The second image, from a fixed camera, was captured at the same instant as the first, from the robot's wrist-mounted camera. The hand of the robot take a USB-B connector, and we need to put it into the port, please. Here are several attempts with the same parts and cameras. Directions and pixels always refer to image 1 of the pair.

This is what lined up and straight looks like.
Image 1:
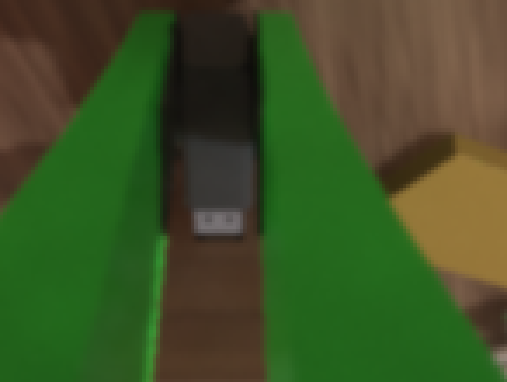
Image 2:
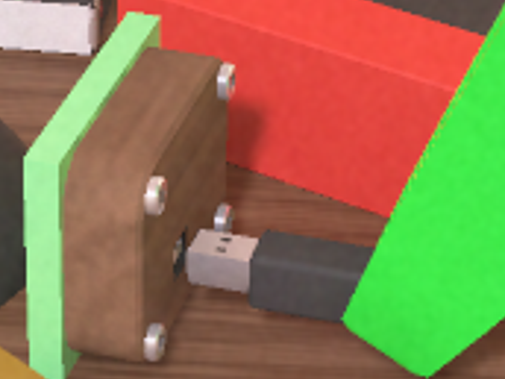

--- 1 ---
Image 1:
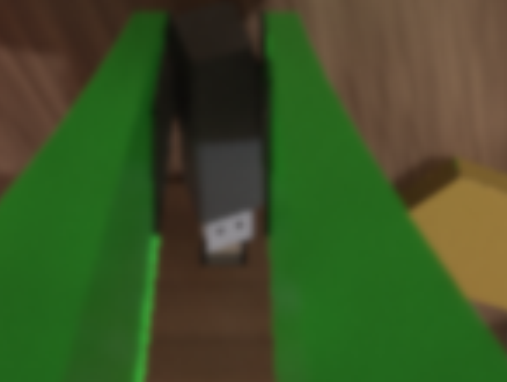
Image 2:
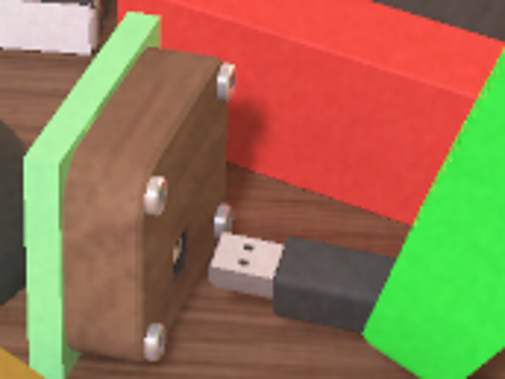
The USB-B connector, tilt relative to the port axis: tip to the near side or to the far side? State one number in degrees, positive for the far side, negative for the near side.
-2.8
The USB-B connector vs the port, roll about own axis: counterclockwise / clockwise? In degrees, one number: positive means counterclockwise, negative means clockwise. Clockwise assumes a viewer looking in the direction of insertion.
19.3
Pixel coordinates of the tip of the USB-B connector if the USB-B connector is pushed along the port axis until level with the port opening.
(224, 244)

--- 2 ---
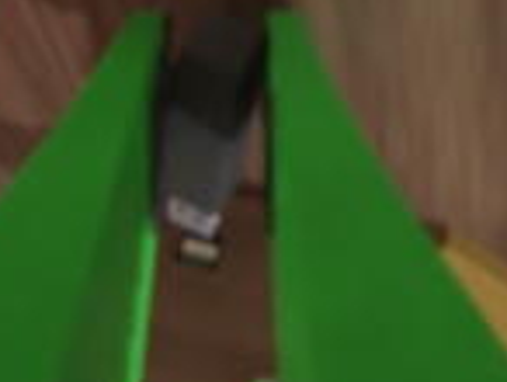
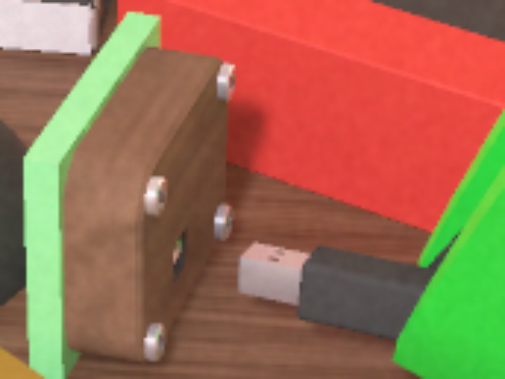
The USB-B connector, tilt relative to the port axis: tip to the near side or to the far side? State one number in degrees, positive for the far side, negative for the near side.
0.6
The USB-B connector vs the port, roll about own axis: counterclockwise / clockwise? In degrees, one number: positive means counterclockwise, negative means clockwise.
-10.4
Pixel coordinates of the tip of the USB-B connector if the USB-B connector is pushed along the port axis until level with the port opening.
(196, 239)
